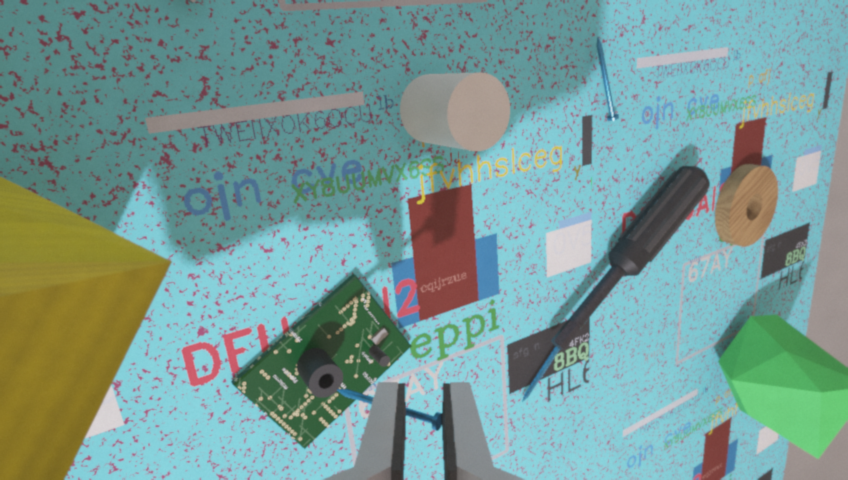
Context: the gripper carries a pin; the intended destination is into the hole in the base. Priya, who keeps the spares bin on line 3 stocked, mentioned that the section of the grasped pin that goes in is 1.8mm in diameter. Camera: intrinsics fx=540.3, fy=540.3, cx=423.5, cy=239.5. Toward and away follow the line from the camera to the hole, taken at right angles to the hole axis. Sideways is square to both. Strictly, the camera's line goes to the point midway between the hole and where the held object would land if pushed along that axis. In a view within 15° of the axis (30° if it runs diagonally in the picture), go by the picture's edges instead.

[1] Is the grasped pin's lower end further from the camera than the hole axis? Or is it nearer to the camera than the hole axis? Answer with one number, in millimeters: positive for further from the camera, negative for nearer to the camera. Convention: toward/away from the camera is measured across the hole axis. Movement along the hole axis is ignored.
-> -2.0

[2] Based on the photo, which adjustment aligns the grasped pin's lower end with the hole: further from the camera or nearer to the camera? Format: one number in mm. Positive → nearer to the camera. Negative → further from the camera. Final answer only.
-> -2.0

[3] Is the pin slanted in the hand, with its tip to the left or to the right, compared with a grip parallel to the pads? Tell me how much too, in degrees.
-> 61° left

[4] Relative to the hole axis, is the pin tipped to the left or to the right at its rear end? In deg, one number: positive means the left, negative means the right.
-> -27

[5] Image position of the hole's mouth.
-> (326, 381)

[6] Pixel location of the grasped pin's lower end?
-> (337, 389)

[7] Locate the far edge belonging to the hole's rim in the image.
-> (330, 386)

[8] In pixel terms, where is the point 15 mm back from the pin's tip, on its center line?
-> (388, 405)

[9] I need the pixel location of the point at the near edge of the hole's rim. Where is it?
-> (322, 375)

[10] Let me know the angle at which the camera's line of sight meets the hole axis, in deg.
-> 35

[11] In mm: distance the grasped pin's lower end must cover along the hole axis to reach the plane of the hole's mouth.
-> 8.7 mm

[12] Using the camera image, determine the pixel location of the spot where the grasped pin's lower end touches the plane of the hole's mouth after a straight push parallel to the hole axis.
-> (325, 374)

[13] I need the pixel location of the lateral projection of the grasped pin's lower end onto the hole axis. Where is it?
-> (338, 397)

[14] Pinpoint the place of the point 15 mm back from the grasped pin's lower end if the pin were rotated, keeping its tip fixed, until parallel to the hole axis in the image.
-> (361, 421)
